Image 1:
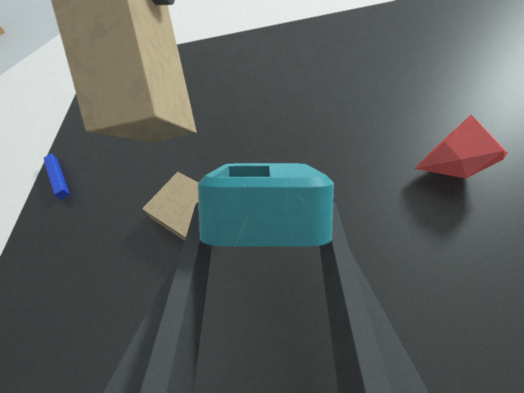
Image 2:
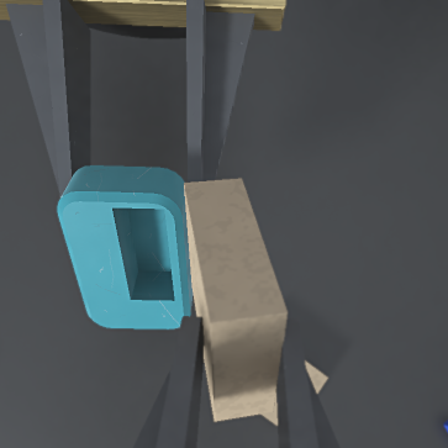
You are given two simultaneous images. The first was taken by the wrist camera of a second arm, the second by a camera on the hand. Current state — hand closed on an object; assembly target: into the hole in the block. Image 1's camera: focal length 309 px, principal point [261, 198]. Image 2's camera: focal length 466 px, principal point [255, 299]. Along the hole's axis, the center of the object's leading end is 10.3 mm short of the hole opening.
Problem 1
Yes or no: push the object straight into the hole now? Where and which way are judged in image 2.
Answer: No. Tilt the object's rear end 12.1° left, pivoting on its leading end. Move the object 16.8 mm left and 19.7 mm to the far side. Then push it straight in.
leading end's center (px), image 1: [153, 132]
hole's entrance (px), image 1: [246, 170]
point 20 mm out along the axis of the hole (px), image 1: [245, 98]
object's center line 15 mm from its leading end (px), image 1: [137, 67]
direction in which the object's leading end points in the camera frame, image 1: [0.20, 0.97, 0.11]
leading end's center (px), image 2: [214, 236]
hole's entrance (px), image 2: [146, 258]
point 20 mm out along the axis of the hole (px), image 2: [133, 306]
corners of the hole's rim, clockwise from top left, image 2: [111, 207], [164, 209], [174, 300], [130, 299]
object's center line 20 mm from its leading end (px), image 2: [227, 293]
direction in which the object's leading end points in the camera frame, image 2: [-0.21, -0.72, 0.66]
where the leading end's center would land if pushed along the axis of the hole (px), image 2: [216, 214]
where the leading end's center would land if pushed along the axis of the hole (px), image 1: [156, 176]

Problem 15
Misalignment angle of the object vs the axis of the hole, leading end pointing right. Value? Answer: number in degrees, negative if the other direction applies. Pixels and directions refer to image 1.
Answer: 10.6

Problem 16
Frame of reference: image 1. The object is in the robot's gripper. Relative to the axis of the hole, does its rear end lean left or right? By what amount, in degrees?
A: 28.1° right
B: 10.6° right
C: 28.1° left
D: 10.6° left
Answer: D
